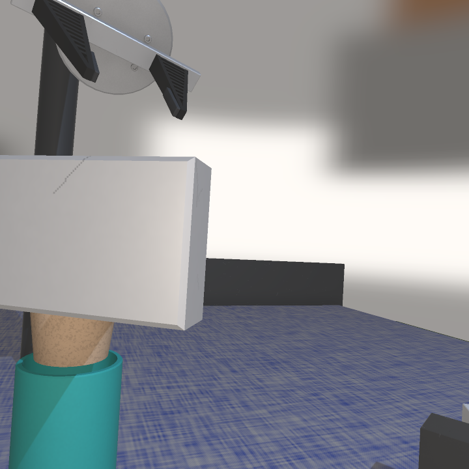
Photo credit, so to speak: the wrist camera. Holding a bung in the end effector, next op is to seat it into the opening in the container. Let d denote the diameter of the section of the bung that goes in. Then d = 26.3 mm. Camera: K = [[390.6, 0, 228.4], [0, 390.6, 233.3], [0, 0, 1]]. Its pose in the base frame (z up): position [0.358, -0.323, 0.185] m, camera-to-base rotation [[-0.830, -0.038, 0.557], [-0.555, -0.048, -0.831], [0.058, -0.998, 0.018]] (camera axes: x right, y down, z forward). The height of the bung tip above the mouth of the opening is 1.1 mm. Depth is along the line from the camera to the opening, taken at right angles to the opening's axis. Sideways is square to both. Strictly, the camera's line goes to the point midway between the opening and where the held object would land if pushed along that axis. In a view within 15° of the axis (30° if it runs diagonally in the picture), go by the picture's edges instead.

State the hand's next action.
It's lined up and straight, so slide it straight in.
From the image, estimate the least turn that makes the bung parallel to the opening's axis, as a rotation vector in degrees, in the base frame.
[0, 0, 0]
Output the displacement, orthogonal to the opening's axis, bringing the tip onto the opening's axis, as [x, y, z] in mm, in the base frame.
[0.0, 0.0, 0.0]
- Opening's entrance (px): [71, 359]
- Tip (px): [72, 355]
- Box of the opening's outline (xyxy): [22, 347, 117, 374]
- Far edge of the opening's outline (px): [72, 347]
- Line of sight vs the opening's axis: 73.1 degrees
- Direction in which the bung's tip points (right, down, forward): [-0.06, 1.00, -0.02]
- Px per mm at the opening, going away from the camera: 1.0
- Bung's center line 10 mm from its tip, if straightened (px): [74, 322]
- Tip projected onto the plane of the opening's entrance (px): [71, 359]
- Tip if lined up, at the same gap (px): [71, 355]
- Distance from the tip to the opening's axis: 0 mm
